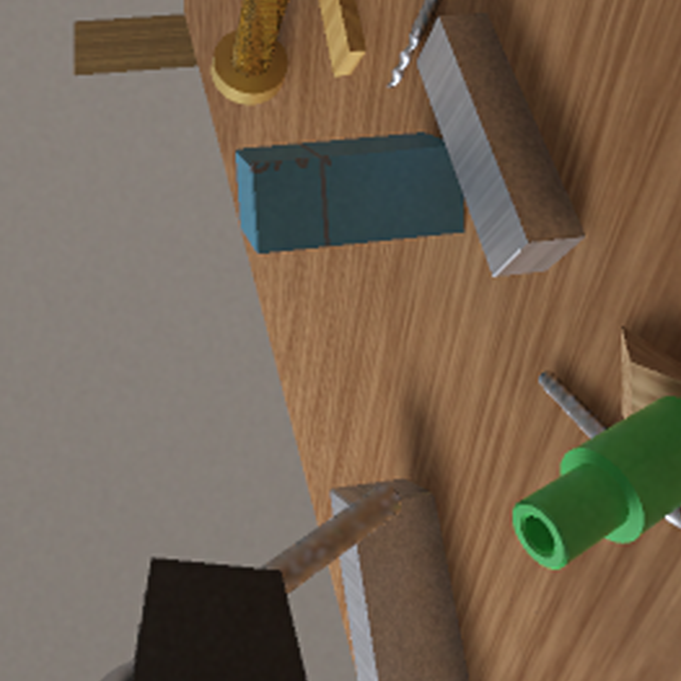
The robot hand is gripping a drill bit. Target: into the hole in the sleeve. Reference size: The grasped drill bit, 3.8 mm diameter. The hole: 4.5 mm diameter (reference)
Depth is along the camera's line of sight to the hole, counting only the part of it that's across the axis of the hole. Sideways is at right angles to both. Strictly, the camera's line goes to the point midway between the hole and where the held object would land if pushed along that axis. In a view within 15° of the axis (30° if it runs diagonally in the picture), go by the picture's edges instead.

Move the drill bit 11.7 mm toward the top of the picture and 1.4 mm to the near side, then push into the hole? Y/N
No. That move goes the wrong way. Swing the drill bit's back end 5° toward the top of the picture, pivoting on its leading end. Shift the drill bit 11.7 mm toward the bottom of the picture and 1.4 mm to the near side. Then guide it straight in.
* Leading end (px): (391, 496)
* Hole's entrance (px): (537, 535)
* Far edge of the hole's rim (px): (527, 540)
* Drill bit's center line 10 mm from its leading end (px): (336, 535)
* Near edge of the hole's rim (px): (547, 530)
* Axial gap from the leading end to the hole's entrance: 16.7 mm
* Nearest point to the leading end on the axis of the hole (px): (450, 592)
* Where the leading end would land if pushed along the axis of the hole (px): (477, 450)
